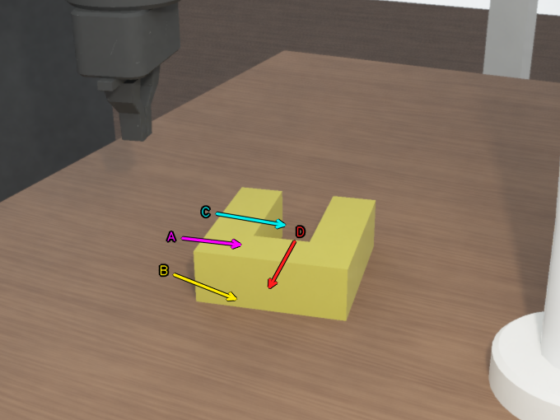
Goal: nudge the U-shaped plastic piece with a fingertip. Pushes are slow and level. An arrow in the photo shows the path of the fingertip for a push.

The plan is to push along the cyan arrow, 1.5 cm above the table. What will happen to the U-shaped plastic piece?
It slides, and turns clockwise by about 20° (seen from above).
